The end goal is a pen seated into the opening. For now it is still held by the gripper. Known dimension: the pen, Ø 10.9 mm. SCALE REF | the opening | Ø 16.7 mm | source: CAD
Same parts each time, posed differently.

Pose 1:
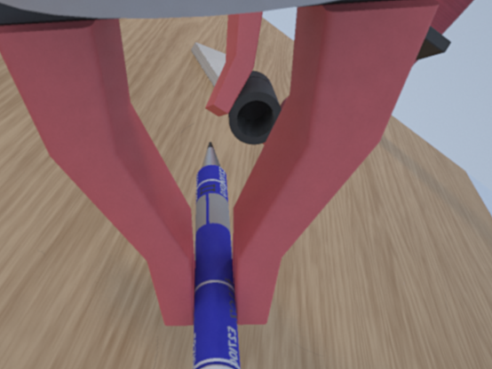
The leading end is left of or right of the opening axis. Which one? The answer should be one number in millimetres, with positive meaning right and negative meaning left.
-19.7
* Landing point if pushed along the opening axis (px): [211, 121]
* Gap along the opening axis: 28.4 mm

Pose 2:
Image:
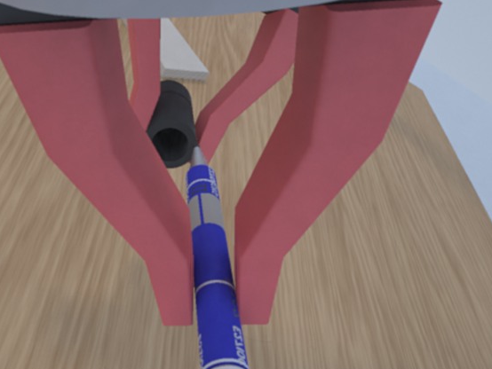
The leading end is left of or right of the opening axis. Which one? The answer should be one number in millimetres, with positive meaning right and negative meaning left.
11.1
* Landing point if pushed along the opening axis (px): [193, 123]
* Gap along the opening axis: 16.3 mm

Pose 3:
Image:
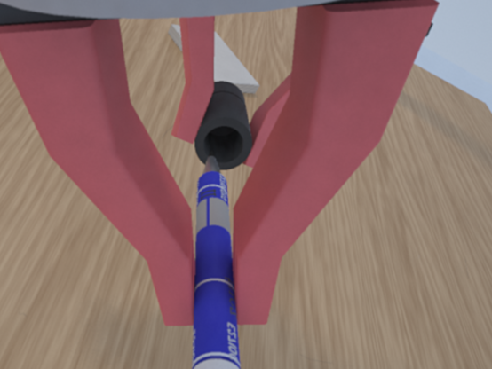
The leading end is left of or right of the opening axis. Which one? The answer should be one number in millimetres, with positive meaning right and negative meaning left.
-5.1
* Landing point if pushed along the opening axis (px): [211, 145]
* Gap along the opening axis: 5.9 mm

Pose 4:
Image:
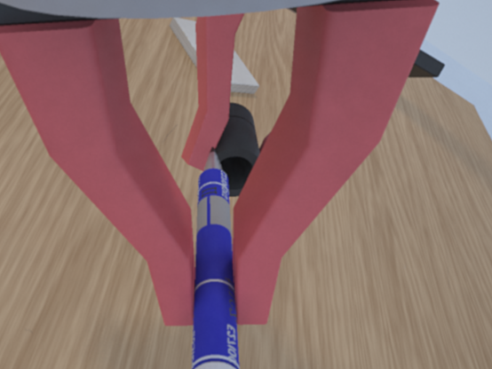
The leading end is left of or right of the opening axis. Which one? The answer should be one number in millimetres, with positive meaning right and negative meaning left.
-8.1
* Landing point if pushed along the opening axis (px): [212, 147]
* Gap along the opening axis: 0.2 mm
